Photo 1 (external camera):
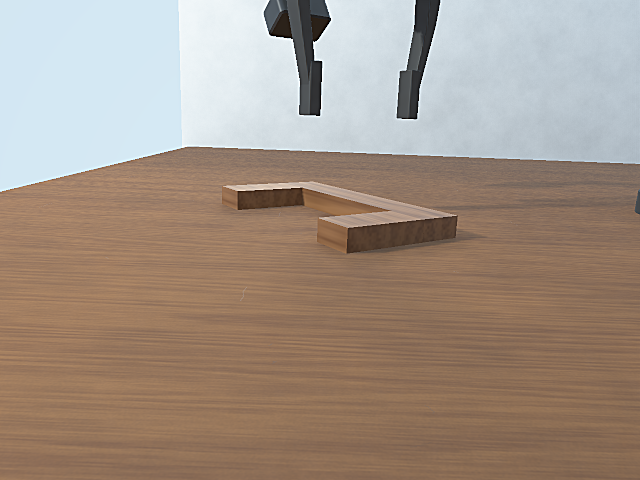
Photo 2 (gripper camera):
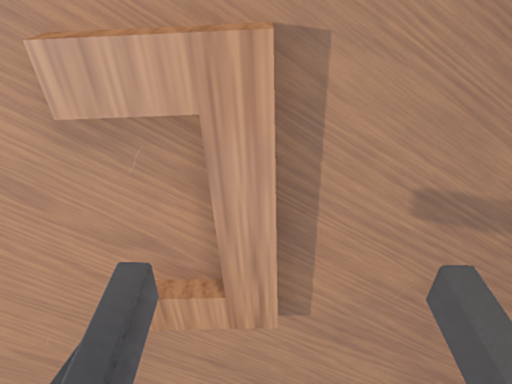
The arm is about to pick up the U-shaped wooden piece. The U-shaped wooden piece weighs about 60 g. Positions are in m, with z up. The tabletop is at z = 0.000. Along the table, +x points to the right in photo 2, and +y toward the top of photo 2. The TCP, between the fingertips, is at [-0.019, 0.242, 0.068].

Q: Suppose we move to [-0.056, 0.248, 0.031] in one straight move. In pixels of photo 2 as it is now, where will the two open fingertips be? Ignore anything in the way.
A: [74, 189] and [289, 191]

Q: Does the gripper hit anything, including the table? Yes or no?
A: No
